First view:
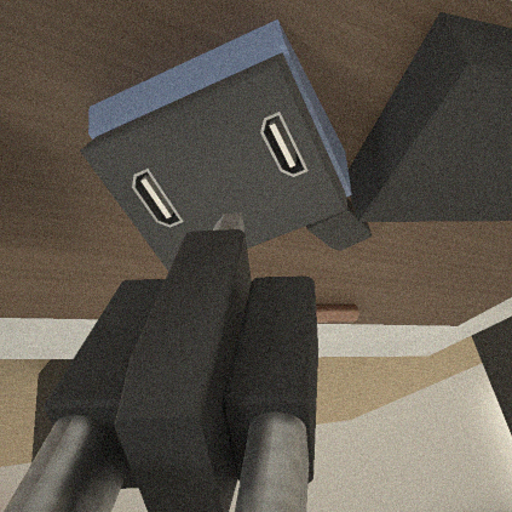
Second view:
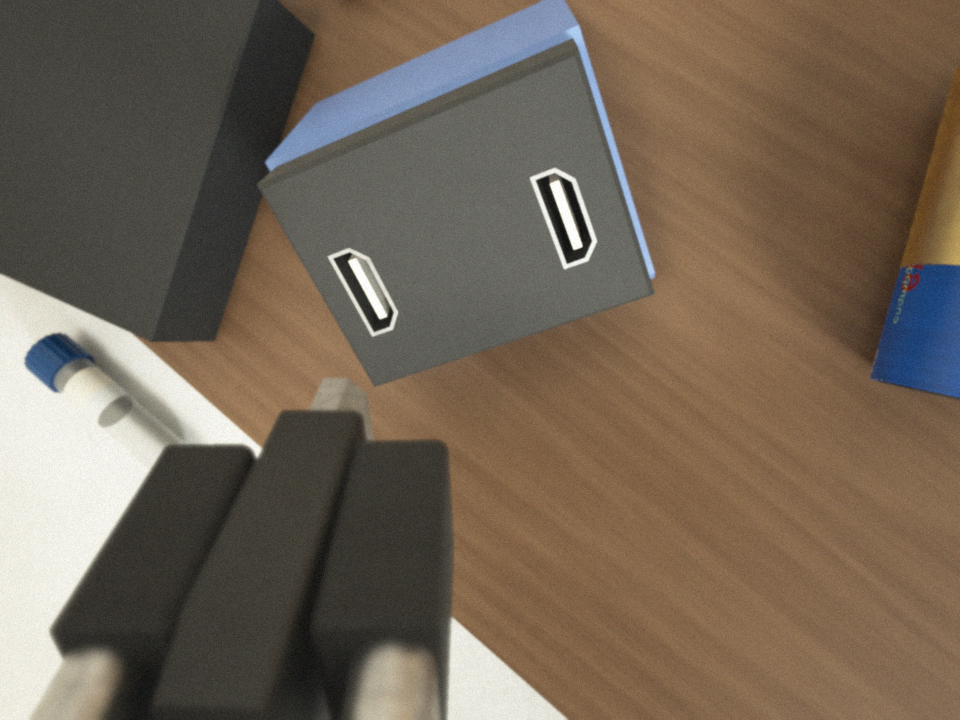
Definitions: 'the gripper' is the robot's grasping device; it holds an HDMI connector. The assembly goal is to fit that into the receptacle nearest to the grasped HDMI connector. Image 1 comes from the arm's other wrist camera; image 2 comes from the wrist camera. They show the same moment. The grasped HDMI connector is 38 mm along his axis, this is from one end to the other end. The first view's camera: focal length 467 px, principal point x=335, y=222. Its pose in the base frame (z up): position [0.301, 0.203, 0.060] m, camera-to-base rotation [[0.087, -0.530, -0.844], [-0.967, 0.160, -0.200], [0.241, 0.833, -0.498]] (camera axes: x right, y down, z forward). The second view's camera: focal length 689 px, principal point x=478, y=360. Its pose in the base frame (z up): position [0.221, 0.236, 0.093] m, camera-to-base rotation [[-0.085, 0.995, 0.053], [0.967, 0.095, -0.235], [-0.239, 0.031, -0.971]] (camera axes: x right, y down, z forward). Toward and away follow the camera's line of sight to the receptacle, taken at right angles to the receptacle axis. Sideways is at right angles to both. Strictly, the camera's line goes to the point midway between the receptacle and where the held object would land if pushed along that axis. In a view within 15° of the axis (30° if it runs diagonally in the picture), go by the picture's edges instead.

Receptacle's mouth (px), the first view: x=282, y=147
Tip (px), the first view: x=233, y=251
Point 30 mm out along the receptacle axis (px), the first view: x=274, y=207
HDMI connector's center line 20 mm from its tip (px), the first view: x=210, y=339
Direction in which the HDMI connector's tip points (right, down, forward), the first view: [-0.05, -0.49, 0.87]
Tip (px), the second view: x=352, y=429
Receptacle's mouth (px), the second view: x=367, y=291
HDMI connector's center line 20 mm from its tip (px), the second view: x=305, y=569
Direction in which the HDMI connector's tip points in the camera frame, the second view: [0.05, -0.52, 0.85]
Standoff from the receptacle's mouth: 40 mm
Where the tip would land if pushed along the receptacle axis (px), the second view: x=403, y=278
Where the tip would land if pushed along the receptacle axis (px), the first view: x=257, y=158
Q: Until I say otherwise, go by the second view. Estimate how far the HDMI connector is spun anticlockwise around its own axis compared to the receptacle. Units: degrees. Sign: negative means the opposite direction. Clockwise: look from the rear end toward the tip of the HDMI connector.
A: -21.1
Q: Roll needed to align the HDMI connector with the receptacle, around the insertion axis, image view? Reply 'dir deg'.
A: ccw 21.1
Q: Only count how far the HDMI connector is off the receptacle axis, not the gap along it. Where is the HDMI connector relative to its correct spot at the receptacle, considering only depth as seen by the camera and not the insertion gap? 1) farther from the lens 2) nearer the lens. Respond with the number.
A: 2
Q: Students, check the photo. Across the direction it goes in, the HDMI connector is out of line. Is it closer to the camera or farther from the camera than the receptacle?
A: Closer
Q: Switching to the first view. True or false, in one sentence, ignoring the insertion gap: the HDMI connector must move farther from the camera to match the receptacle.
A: False, it must not move farther from the camera.
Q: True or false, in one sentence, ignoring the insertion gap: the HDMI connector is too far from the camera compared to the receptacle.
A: True, it is too far from the camera.
